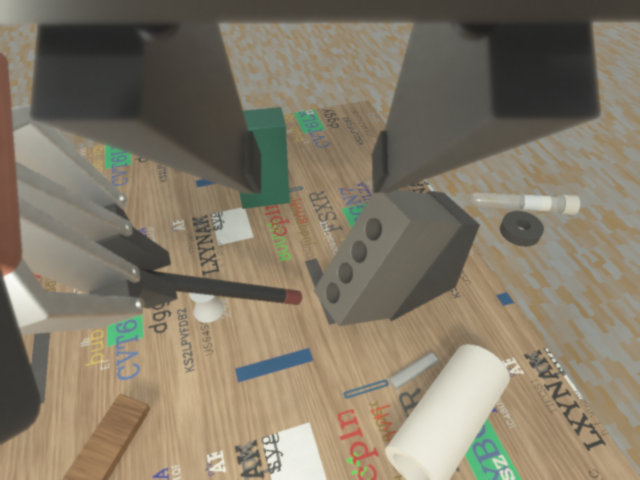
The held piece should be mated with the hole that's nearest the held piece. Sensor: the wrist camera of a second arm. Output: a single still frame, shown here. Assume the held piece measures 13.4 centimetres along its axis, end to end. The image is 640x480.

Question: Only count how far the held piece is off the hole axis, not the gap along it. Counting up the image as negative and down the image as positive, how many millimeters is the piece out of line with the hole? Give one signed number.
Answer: +1 mm
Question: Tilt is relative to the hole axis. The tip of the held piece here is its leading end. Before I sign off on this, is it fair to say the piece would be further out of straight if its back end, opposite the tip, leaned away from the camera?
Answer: Yes
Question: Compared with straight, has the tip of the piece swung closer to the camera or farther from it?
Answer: closer
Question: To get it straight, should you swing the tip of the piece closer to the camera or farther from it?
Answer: farther
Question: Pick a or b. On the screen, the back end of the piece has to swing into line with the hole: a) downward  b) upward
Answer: a
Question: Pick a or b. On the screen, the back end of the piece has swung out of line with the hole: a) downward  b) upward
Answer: b
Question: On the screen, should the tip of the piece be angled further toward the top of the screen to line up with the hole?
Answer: Yes
